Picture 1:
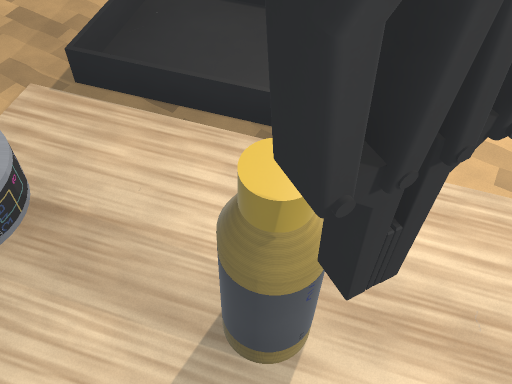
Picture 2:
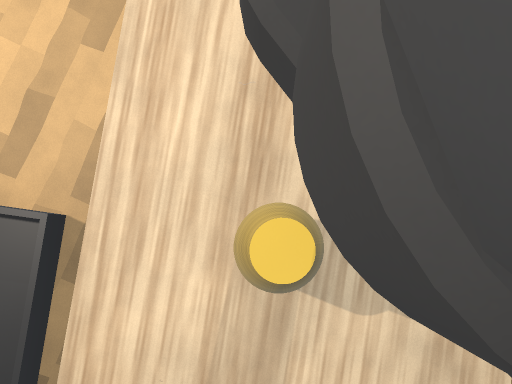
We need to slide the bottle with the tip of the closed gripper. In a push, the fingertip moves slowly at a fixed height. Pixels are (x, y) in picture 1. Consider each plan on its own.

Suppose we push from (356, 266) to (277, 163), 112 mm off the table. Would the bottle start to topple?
Yes

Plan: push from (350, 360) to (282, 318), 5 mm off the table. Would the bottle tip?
No.

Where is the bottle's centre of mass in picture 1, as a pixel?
(270, 269)
